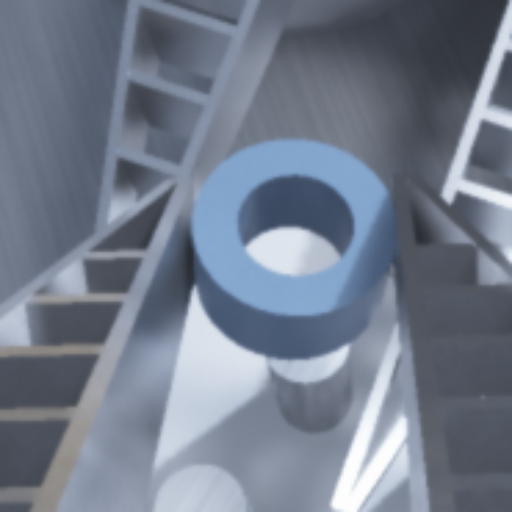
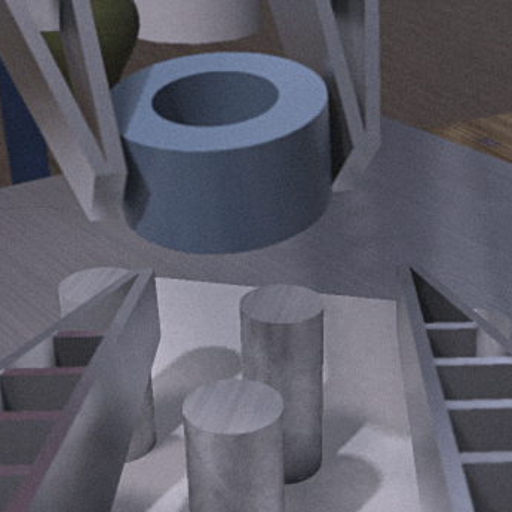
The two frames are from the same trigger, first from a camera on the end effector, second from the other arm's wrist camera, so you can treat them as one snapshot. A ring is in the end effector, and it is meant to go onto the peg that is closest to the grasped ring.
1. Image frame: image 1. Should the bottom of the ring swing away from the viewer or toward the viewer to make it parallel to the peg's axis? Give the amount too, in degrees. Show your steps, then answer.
If it were straight, the ring would be seen about 22° from end-on
It's seen about 29° from end-on
Its tail end leans 29 - 22 = 7° away from the viewer, so its bottom points toward the viewer
Answer: Away, 7°
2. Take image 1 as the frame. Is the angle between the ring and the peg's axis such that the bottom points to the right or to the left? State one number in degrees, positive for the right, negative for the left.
-7
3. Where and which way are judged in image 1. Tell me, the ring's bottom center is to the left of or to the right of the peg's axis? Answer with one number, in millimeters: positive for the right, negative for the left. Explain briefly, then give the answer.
Bottom at [291, 274], peg at [306, 340]
Gap along the axis ≈ 29.7 mm
Pushed straight on, it lands at [303, 344]
Its miss has a component of 3.7 px to the left
Scale that way ≈ 6.43 px/mm
Offset = 3.7 / 6.43 = 0.6 mm
Answer: -0.6
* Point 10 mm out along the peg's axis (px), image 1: [302, 319]
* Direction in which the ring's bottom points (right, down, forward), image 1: [-0.13, 0.47, 0.87]
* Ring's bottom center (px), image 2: [227, 197]
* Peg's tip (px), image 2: [233, 405]
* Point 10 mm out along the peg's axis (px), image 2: [230, 341]
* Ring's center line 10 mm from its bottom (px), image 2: [218, 122]
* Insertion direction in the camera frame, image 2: [-0.04, 0.86, 0.51]
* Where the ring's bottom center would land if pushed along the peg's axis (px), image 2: [235, 402]
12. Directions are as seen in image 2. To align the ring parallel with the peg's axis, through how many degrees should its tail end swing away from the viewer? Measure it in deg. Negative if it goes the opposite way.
8
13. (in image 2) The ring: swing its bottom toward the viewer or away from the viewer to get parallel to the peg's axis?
Toward
